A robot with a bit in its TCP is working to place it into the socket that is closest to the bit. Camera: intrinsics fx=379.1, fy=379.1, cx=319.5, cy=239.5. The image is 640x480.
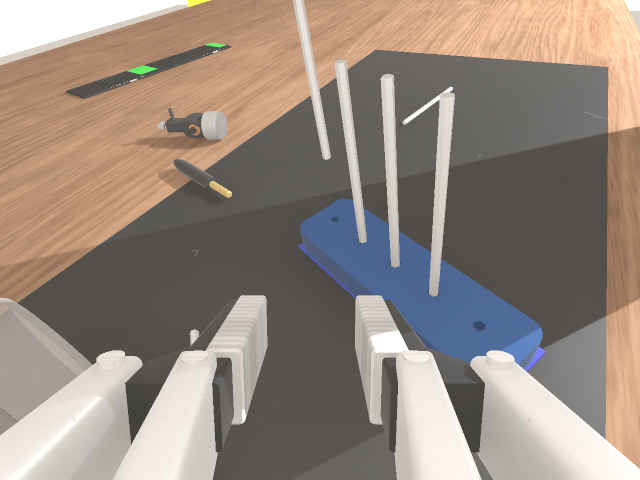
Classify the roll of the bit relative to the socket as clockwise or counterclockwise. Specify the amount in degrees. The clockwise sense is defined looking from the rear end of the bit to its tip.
Unclear from this view: probably between 30 deg clockwise and 16 deg counterclockwise. I'd look again from closer, or from another side.

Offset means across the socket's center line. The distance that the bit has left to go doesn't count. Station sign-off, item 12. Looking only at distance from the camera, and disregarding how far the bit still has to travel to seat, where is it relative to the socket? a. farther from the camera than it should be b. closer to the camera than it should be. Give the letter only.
a
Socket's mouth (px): [334, 218]
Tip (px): [327, 157]
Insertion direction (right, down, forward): [0.17, 0.69, 0.70]
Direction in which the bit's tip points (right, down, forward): [0.17, 0.69, 0.70]
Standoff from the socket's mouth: 25.7 mm
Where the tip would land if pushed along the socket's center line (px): [335, 204]
